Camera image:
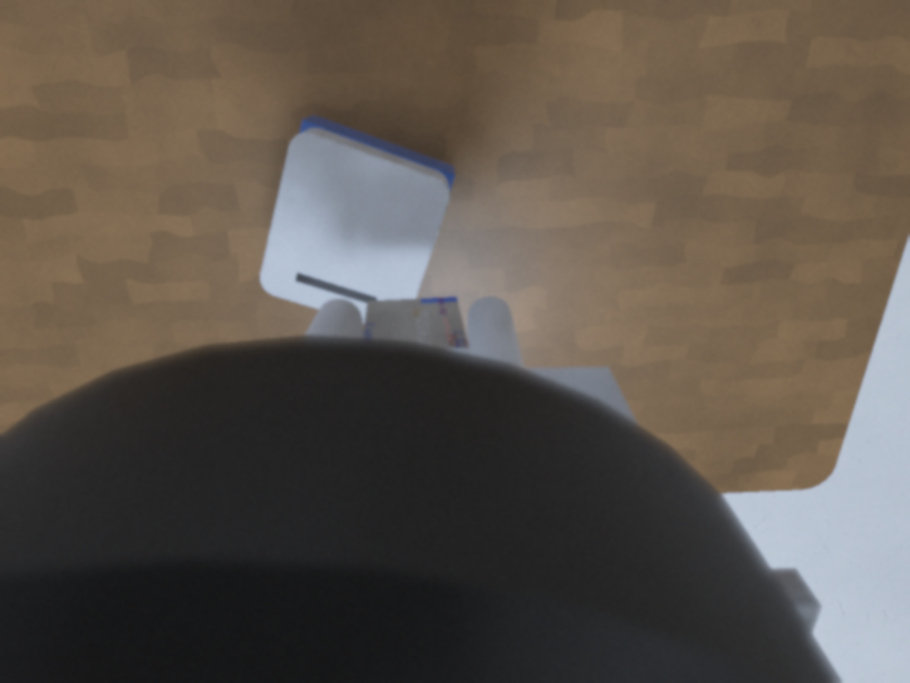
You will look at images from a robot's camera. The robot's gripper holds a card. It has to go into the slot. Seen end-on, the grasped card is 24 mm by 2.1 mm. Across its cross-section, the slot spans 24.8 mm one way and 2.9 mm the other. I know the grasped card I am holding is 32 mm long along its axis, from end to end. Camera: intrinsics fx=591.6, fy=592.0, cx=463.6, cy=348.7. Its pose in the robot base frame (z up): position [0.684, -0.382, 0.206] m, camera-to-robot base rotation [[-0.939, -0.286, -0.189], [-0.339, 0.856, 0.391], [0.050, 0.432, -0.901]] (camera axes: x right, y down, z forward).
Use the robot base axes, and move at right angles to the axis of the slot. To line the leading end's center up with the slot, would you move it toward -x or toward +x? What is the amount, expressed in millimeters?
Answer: +x, 21.1 mm
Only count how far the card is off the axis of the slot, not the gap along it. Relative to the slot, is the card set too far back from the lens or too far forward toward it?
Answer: Too far forward toward the lens, 10.6 mm.
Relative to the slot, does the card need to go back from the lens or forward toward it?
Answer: Back from the lens, 10.6 mm.
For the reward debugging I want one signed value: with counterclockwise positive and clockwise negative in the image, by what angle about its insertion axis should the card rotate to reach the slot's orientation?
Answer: -20.5°
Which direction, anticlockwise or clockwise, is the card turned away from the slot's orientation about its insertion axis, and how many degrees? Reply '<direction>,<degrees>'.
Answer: anticlockwise,20.5
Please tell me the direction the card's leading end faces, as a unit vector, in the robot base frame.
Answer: [0.05, 0.01, -1.00]
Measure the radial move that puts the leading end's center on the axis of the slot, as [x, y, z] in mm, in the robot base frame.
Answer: [21.1, 11.7, 0.0]
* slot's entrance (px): (336, 289)
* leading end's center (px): (412, 302)
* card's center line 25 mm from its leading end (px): (414, 341)
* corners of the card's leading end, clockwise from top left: (367, 300), (456, 296), (456, 303), (368, 307)
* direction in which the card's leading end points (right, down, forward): [-0.10, -0.44, 0.89]
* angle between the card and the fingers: 4.8°
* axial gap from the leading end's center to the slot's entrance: 21.8 mm
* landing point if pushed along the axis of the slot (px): (414, 276)
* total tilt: 2.7°
